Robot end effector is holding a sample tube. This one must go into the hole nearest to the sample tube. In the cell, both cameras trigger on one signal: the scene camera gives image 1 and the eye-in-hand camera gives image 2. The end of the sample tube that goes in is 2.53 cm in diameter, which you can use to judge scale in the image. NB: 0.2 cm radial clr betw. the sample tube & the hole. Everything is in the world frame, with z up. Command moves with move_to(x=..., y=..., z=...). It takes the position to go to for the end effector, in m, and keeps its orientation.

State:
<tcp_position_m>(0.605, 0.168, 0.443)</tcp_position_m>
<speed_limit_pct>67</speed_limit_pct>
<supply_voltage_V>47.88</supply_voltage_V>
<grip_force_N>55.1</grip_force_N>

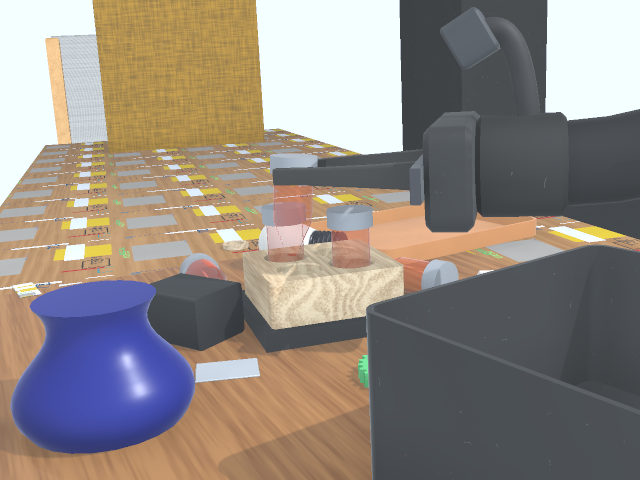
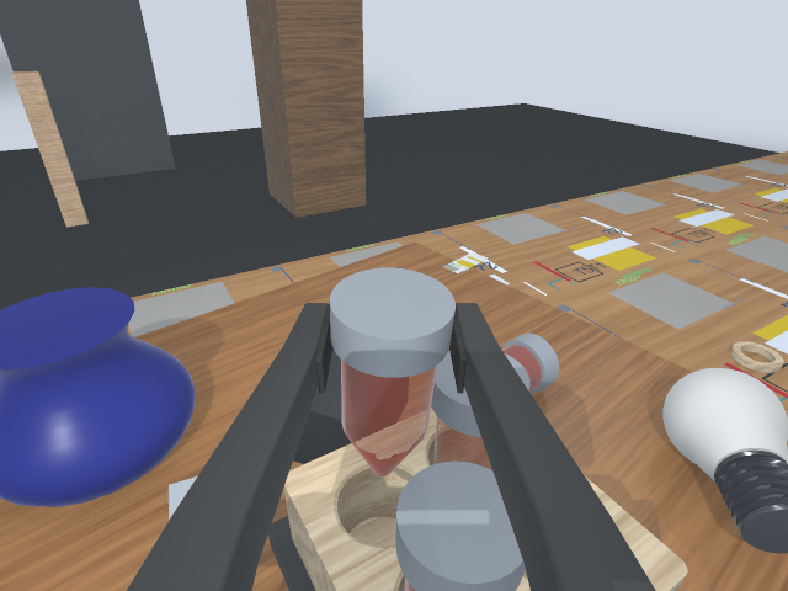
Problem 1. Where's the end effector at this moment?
(0.605, 0.168, 0.443)
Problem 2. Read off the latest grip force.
55.1 N
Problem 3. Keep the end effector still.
move_to(x=0.605, y=0.168, z=0.443)
